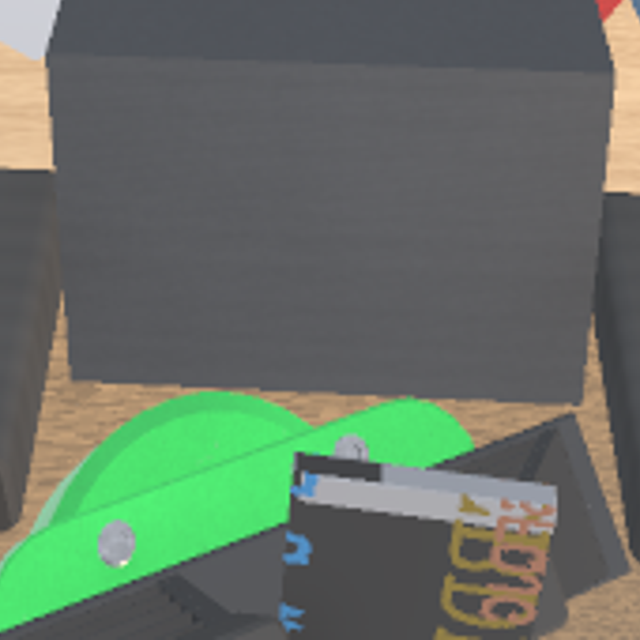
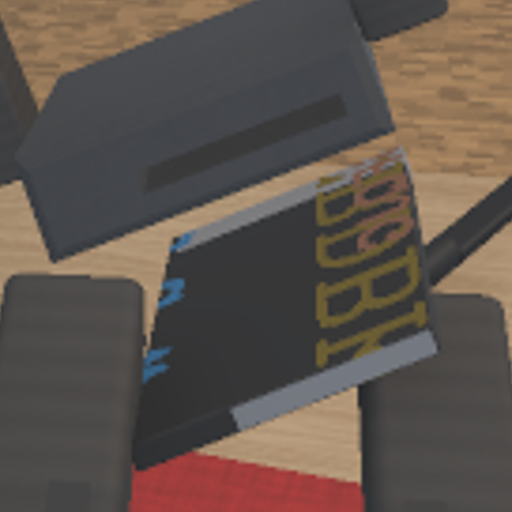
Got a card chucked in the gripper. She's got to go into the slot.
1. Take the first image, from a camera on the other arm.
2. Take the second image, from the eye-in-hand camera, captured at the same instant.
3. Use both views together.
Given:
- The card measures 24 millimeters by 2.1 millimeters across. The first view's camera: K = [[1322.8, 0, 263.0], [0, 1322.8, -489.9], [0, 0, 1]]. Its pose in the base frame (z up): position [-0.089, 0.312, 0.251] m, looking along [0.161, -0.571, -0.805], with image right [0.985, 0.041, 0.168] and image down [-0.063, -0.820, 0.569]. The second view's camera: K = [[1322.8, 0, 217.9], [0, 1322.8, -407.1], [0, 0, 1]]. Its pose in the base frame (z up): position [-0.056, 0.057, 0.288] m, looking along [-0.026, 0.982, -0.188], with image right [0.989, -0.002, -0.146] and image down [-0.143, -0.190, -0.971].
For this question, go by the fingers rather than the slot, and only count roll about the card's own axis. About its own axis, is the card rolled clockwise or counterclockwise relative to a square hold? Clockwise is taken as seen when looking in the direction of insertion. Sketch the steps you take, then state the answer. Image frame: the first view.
Across its leading end, its midline runs from (293, 461) to (556, 496)
Square in the fingers, that would run from (301, 523) to (538, 436)
So it's rolled about 25° counterclockwise
Answer: Counterclockwise
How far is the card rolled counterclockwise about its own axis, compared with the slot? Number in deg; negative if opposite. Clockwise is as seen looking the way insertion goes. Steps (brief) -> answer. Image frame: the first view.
Across its leading end, its midline runs from (293, 461) to (556, 496)
Matched to the slot, that would run from (292, 467) to (556, 490)
So it's rolled about 2° counterclockwise
Answer: 2
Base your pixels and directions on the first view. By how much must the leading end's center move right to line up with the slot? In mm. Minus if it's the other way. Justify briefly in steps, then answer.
Leading end at (424, 478), slot at (372, 331)
Gap along the axis ≈ 19.2 mm
Pushed straight in, it lands at (431, 323)
Its miss has a component of 58.5 px right
Scale that way ≈ 11.73 px/mm
Offset = 58.5 / 11.73 = 5.0 mm
Answer: -5.0
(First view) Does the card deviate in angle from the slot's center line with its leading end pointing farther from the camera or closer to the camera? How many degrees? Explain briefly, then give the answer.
Leading end at (424, 478)
20 mm back along its center line: (404, 610)
If it were straight, that would be at (416, 624)
The difference has a component of 11.6 px farther from the camera
At about 11.5 px/mm, that's 11.6 / 11.5 = 1.0 mm
Its rear end leans asin(1.0 / 20) = 3° that way, so its leading end points closer to the camera
Answer: Closer, 3°
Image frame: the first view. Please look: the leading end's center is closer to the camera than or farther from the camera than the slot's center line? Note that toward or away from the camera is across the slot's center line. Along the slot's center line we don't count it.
Farther
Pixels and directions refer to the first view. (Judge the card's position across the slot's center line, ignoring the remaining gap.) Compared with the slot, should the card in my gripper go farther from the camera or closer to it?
It should go closer to the camera.
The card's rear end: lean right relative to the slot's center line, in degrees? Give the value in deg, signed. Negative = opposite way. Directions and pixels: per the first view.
-4
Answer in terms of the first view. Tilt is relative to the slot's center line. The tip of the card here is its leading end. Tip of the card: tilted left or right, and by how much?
Right by 4°
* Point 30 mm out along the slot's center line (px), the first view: (366, 567)
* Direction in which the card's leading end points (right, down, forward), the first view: [0.05, -0.92, -0.39]
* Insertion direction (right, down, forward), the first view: [-0.01, -0.94, -0.33]
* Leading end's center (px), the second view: (290, 201)
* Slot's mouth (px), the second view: (241, 143)
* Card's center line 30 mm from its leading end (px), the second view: (283, 384)
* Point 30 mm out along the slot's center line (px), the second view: (234, 257)
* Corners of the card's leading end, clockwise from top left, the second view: (172, 237), (400, 144), (409, 164), (181, 257)
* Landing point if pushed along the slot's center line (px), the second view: (287, 135)
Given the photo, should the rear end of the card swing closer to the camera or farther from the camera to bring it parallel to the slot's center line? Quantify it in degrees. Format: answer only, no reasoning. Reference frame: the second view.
Closer, 4°
